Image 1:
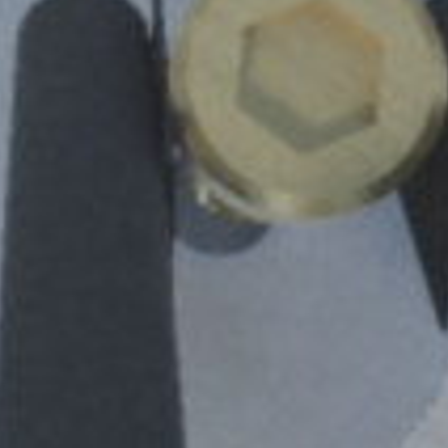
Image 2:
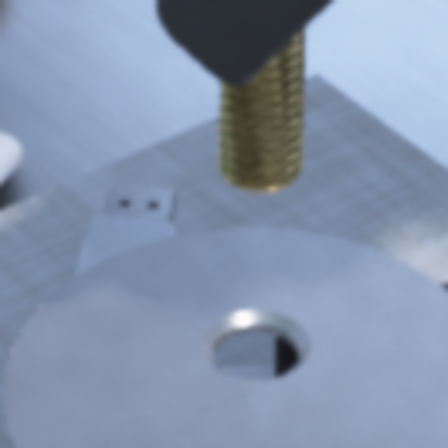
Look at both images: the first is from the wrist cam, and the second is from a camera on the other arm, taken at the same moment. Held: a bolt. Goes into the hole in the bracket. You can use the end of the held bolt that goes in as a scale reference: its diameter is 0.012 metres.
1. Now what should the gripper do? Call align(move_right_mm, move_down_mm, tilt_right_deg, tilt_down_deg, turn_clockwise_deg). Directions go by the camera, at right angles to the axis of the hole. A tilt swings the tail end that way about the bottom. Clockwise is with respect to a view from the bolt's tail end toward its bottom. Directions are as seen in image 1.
align(-0.2, 0.0, 0, 0, 0)
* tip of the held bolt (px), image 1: (247, 163)
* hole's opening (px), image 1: (220, 195)
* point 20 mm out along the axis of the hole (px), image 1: (235, 176)
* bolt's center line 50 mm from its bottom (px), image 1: (310, 74)
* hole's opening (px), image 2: (256, 345)
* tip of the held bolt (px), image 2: (260, 169)
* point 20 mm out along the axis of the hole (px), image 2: (258, 238)
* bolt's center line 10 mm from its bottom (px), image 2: (261, 109)
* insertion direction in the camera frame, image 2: [0.02, 0.66, 0.75]
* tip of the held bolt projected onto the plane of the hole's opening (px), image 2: (257, 344)
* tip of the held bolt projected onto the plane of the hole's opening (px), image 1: (222, 195)
